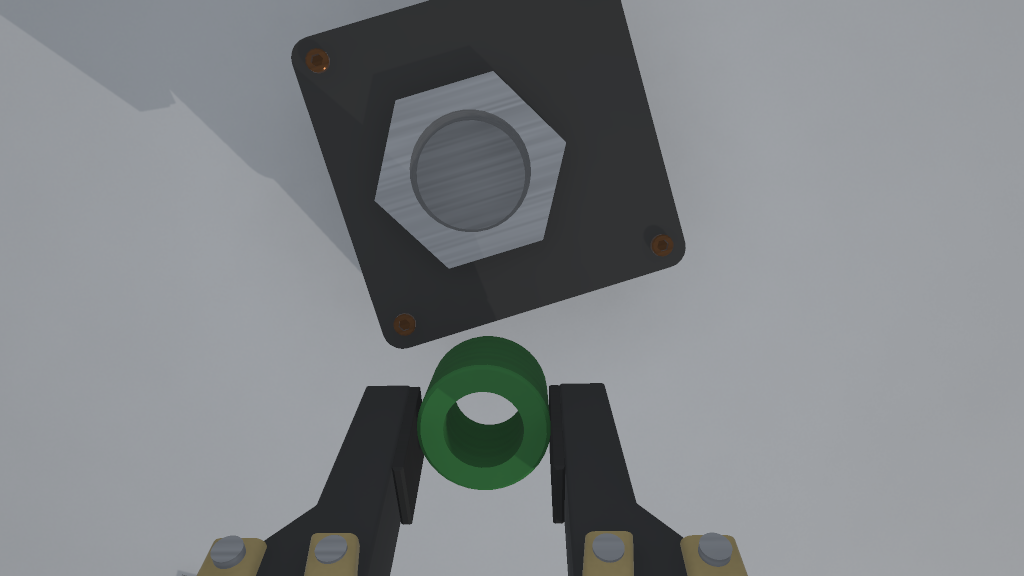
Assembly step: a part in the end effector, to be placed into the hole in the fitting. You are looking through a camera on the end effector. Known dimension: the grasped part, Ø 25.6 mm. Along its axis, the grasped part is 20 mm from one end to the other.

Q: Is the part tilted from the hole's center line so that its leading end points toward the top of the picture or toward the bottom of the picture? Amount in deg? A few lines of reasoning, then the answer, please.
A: Leading end at [489, 391]
20 mm back along its center line: [483, 429]
If it were straight, that would be at [491, 421]
The difference has a component of 8.1 px toward the bottom of the picture
At about 5.09 px/mm, that's 8.1 / 5.09 = 1.6 mm
Its back end leans asin(1.6 / 20) = 5° that way, so its leading end points toward the top of the picture
=> Up, 5°

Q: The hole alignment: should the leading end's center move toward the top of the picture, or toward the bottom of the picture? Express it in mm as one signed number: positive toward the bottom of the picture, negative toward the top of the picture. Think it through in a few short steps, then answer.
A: Leading end at [489, 391], hole at [470, 171]
Gap along the axis ≈ 2.9 mm
Pushed straight in, it lands at [488, 388]
Its miss has a component of 216.9 px toward the bottom of the picture
Scale that way ≈ 4.52 px/mm
Offset = 216.9 / 4.52 = 48.0 mm
=> -48.0

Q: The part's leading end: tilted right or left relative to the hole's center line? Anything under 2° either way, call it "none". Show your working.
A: Leading end at [489, 391]
20 mm back along its center line: [483, 429]
If it were straight, that would be at [491, 421]
The difference has a component of 7.8 px left
At about 5.27 px/mm, that's 7.8 / 5.27 = 1.5 mm
Its back end leans asin(1.5 / 20) = 4° that way, so its leading end points right
=> Right

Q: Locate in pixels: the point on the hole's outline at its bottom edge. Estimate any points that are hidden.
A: [471, 232]

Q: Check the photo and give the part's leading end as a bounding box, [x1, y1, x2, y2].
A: [431, 336, 546, 445]

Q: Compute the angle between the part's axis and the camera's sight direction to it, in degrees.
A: 21°

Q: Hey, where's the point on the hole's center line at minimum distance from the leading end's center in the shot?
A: [470, 170]
